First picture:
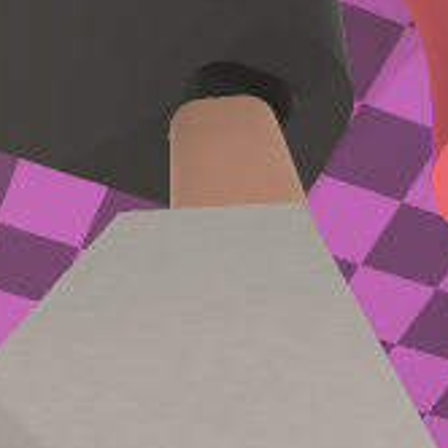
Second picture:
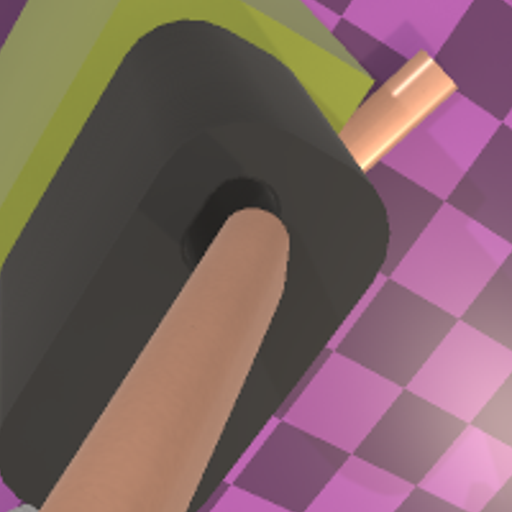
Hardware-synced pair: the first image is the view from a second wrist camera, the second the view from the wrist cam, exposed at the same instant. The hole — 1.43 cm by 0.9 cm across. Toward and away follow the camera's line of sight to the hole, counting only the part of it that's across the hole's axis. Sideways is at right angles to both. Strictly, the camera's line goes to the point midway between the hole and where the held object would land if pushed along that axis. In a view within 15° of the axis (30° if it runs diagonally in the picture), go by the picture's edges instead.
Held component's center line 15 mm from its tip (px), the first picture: (229, 160)
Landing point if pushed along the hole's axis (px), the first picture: (223, 114)
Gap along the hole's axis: 3.5 mm

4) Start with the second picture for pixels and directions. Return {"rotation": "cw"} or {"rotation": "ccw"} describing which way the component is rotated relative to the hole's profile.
{"rotation": "ccw"}

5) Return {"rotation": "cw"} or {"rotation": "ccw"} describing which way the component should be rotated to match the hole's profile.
{"rotation": "cw"}
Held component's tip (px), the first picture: (223, 129)
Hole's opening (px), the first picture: (242, 97)
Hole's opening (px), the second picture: (230, 229)
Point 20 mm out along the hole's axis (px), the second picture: (260, 305)
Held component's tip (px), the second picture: (252, 261)

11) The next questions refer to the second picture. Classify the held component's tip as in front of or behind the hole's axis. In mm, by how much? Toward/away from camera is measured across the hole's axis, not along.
3.5 mm behind

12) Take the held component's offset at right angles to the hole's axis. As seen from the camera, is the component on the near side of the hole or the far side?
far
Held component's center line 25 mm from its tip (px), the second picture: (209, 341)
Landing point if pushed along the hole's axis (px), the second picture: (247, 249)

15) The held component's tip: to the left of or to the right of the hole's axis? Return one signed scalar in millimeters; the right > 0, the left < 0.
1.1

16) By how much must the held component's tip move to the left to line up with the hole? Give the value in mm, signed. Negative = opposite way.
1.1

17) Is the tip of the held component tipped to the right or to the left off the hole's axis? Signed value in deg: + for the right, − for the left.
17

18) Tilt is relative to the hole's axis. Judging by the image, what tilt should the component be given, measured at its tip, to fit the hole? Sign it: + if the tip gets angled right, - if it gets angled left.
-17°
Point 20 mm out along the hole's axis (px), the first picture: (244, 193)

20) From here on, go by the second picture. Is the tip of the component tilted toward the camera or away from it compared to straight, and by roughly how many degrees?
Away from the camera, 13°

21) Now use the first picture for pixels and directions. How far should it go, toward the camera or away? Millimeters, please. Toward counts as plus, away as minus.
+2.6 mm
